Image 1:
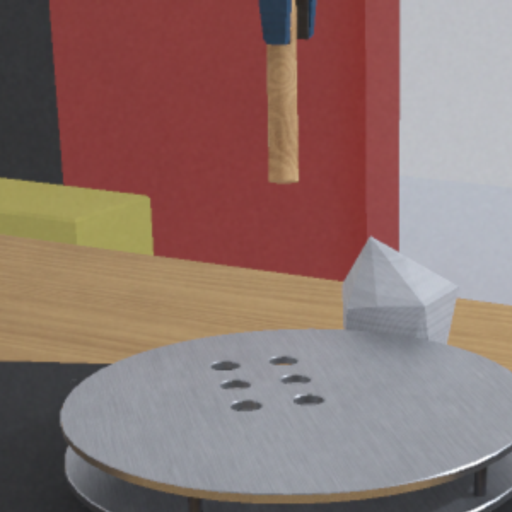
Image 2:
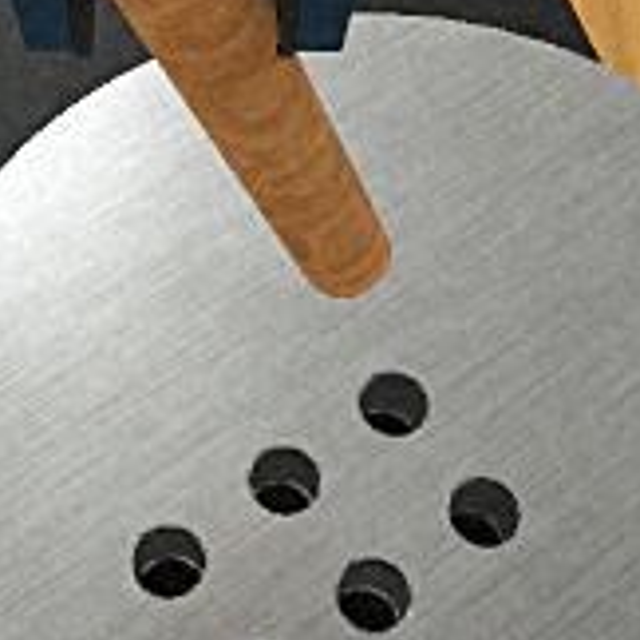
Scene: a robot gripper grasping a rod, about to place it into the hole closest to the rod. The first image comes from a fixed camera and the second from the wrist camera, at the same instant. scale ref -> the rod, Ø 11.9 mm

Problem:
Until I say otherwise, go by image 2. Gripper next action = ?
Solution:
Tilt the rod's tail end 16 deg right and 10 deg farther from the camera, pivoting on its lower end. Move the rod 4 mm left and 1 mm farther from the camera. Then push it straight in.
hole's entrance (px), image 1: (295, 379)
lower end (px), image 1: (283, 181)
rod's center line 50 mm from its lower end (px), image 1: (281, 56)
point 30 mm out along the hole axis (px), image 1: (294, 312)
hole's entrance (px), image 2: (285, 478)
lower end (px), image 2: (345, 254)
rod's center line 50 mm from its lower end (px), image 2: (236, 69)
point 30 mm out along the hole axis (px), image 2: (293, 414)
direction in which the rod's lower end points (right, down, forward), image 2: [0.30, 0.37, 0.88]
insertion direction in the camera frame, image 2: [0.00, 0.50, 0.86]
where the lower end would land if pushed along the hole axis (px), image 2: (306, 486)
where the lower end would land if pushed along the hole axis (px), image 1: (288, 381)
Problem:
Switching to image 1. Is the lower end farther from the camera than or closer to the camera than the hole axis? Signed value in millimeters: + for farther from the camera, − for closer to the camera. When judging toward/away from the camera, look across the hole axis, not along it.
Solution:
-3
